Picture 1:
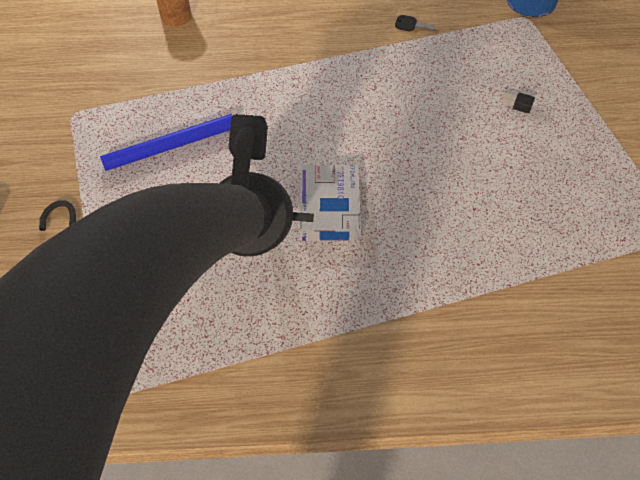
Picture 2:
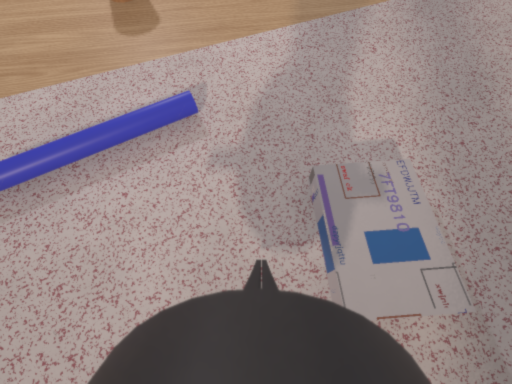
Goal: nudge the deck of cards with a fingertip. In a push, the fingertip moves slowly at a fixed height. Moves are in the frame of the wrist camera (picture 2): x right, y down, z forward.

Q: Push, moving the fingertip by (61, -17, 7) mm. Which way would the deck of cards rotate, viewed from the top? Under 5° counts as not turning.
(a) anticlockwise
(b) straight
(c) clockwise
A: b

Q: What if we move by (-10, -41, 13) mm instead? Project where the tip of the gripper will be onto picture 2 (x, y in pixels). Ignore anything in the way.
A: (243, 191)

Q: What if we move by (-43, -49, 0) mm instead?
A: (183, 176)

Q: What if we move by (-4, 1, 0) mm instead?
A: (254, 267)

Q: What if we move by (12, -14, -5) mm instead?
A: (283, 241)
